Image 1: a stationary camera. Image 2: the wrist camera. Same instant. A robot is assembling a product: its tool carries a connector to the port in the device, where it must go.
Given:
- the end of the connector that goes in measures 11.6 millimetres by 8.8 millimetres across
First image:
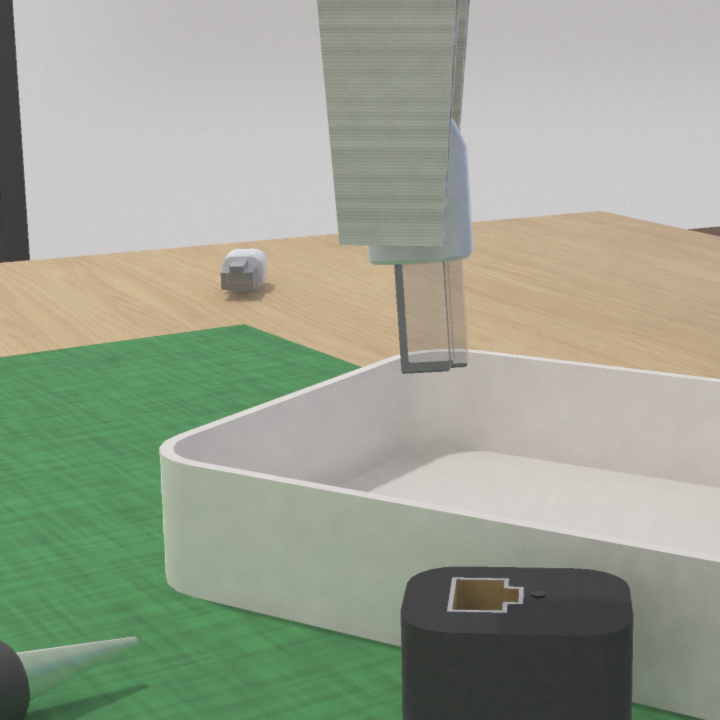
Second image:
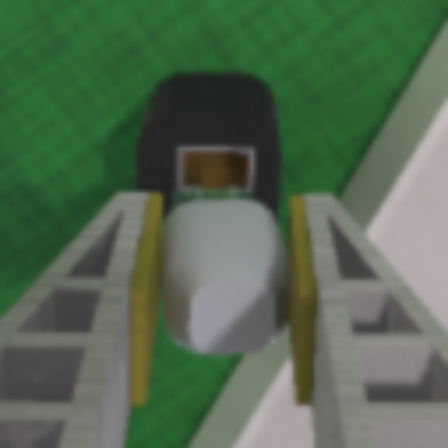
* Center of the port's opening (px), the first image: (478, 594)
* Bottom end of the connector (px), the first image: (428, 366)
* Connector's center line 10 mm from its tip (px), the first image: (424, 295)
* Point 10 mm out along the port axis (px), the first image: (478, 528)
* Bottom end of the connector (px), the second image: (211, 210)
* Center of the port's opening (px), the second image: (216, 169)
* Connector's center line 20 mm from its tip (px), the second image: (221, 263)
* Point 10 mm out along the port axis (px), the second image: (214, 191)
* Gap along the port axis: 33.6 mm
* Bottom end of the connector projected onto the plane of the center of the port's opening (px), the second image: (215, 133)
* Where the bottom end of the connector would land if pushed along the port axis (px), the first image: (431, 594)
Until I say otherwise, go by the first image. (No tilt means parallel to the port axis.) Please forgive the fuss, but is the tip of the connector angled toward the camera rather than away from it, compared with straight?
Yes
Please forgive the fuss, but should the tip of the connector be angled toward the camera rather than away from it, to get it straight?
No
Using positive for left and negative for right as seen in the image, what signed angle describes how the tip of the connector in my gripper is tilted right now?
-3°
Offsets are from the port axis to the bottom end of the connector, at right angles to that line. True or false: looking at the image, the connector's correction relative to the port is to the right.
True
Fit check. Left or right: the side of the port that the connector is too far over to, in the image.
Left
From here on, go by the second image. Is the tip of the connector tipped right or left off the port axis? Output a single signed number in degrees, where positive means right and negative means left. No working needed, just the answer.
-5
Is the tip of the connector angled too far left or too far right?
Too far left
